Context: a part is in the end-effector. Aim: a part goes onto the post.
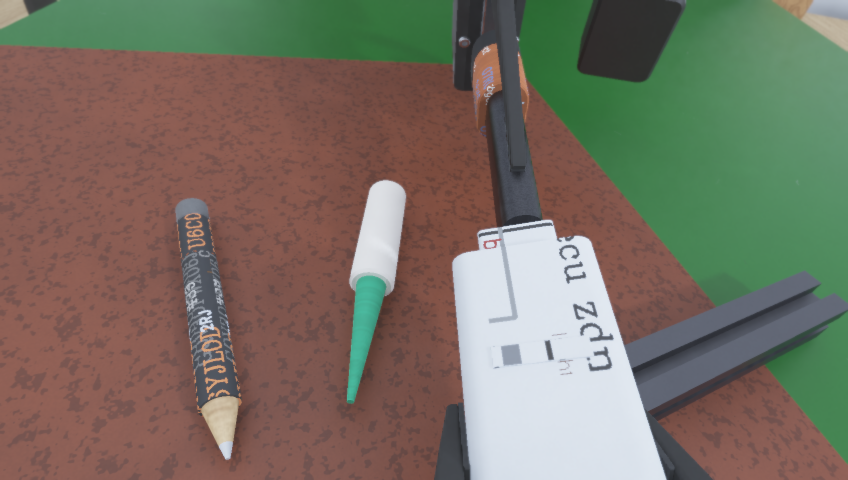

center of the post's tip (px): (520, 237)
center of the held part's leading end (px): (517, 255)
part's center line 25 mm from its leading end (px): (533, 338)
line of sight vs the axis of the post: 53 degrees
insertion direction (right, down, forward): [0.00, -0.79, 0.61]
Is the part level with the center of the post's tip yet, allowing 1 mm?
no
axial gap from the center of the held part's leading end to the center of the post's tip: 9.7 mm
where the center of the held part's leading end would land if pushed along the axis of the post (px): (513, 228)
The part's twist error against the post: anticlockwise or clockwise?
The twist error is anticlockwise.
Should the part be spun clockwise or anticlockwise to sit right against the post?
clockwise
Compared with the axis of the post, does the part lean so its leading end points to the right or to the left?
left
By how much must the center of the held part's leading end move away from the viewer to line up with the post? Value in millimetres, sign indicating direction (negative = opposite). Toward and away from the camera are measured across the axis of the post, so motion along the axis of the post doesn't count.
4.8
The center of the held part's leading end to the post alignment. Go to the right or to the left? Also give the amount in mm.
1.7 mm right
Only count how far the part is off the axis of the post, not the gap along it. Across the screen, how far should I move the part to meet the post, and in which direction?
1.7 mm to the right
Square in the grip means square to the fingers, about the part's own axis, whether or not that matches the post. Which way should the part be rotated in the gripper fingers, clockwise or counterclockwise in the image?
Clockwise
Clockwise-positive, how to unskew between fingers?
+11°
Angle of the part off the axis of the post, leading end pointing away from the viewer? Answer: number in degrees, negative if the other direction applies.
1
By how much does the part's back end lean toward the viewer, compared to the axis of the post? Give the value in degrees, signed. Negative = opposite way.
1
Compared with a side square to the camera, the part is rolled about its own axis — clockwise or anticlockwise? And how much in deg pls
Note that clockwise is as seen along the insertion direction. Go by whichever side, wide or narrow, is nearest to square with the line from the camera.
3 degrees clockwise
